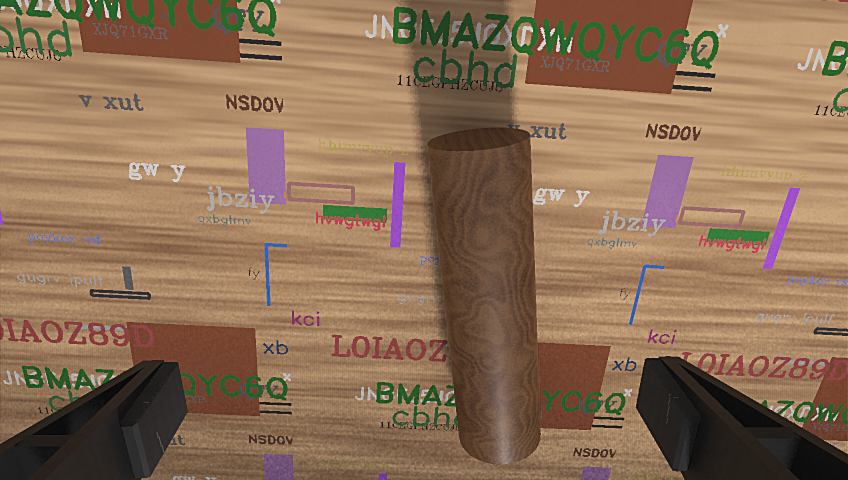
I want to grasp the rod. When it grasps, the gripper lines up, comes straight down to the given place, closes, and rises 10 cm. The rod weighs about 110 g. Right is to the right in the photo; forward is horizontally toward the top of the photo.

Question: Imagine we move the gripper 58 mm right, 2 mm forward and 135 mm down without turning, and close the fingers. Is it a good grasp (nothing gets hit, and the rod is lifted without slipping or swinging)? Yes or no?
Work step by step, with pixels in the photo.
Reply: Open fingertips: (468, 162) and (650, 162)
Their height above the table: 25 mm
Way in: a finger hits the rod at (471, 159).
Answer: No

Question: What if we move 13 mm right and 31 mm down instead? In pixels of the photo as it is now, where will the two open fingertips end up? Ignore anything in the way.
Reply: (304, 291) and (640, 290)
